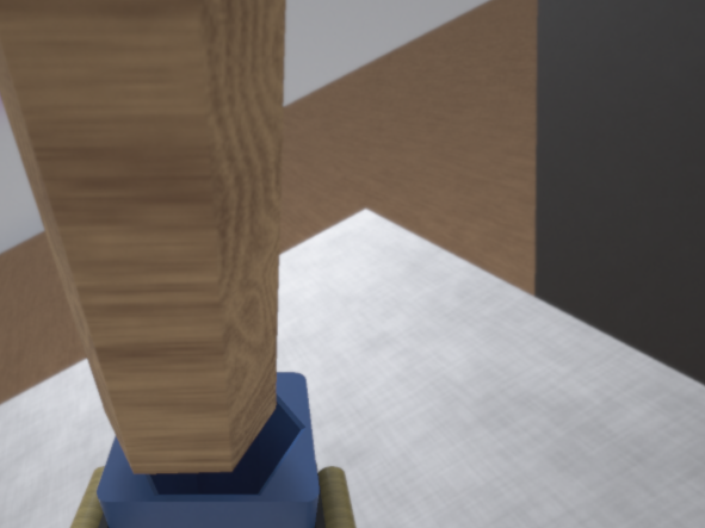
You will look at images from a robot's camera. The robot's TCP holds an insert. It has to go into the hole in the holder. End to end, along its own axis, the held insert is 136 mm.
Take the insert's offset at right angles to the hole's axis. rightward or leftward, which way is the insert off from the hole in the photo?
leftward
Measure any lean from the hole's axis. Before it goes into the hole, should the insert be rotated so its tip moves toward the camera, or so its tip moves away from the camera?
It should be rotated so its tip moves toward the camera.
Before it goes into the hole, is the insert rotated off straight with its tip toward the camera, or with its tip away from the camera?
It's rotated with its tip away from the camera.
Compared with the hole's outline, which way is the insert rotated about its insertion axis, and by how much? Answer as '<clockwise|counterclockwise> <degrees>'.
counterclockwise 2
